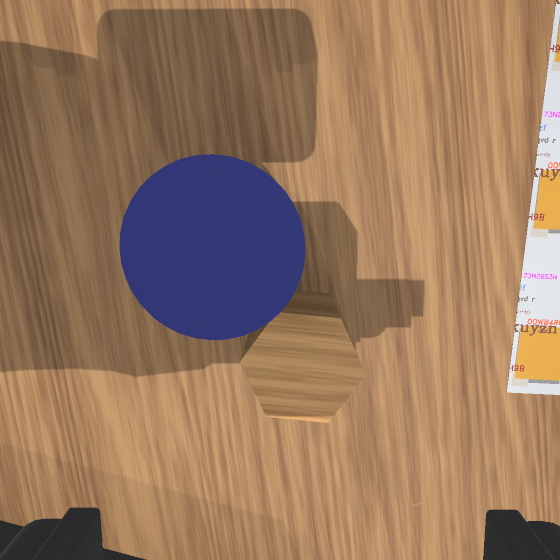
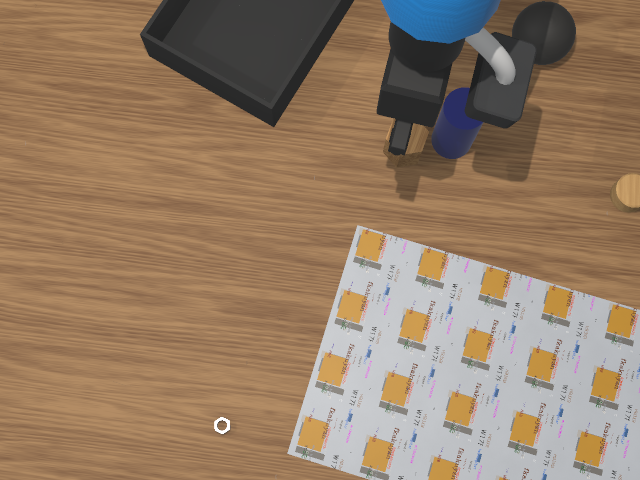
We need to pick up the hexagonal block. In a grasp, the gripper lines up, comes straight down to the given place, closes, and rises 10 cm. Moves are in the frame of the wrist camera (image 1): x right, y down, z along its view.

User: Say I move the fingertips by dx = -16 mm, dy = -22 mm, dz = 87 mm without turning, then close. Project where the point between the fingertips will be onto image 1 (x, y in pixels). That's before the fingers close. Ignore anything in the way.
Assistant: [240, 344]

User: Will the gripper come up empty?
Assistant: Yes.

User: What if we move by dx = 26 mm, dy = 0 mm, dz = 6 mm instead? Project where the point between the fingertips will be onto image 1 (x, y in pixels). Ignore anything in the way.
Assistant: [434, 528]

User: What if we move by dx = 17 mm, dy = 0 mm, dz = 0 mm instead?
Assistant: [392, 548]
